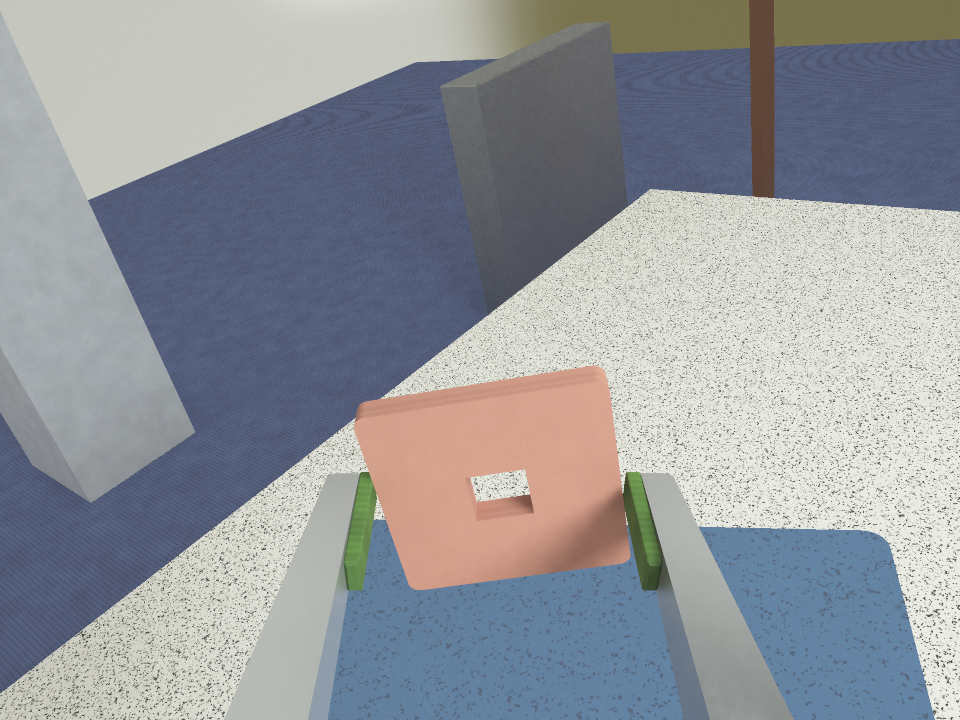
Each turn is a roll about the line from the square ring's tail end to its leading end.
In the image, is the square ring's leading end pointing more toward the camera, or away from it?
Away

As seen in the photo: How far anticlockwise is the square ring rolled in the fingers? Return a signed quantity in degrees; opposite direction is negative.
+11
